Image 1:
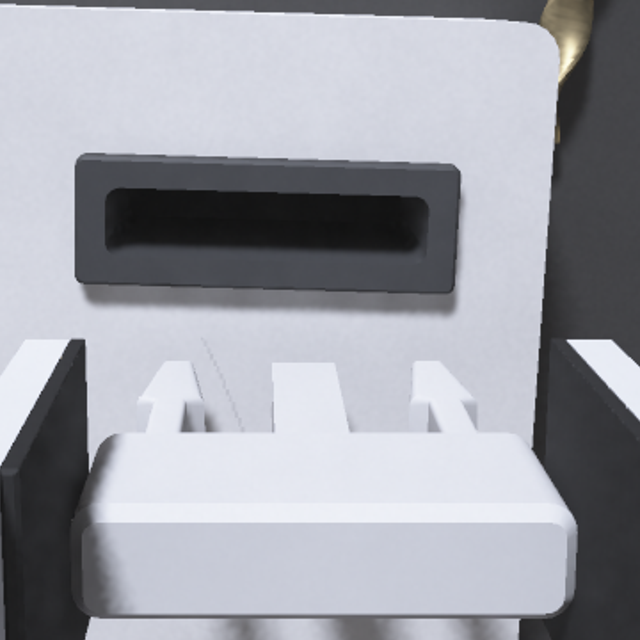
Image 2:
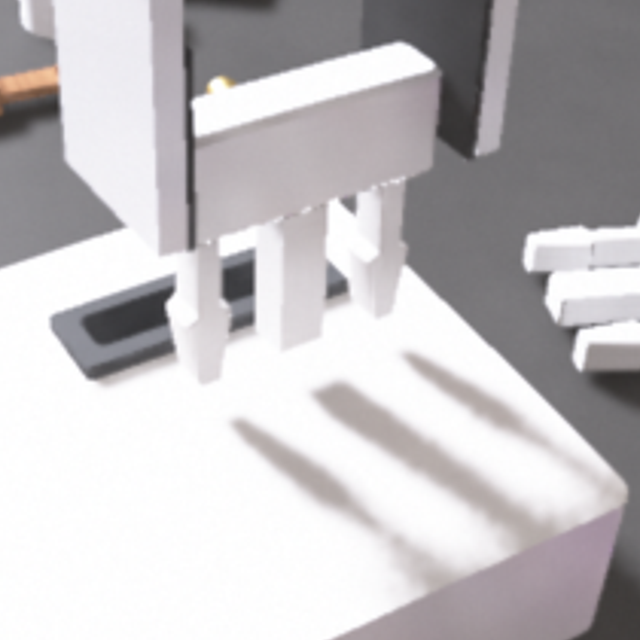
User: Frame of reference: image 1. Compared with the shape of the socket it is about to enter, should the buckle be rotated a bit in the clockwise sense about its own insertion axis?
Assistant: Yes
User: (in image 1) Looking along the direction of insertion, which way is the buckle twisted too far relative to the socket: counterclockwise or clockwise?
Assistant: counterclockwise
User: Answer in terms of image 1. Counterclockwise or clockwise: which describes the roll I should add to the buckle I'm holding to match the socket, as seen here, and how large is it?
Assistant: Clockwise, 2°.
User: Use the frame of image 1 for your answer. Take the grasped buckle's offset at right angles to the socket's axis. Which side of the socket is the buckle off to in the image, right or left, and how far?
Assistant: Right, 2.2 mm
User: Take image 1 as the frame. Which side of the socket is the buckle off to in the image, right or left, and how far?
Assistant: Right, 2.2 mm
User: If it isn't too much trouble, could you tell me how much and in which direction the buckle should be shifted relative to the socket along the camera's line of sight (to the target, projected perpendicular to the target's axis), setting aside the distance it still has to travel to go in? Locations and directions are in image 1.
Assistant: 17.2 mm toward the camera
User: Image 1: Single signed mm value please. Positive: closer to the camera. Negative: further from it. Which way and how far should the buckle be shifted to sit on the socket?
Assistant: 17.2
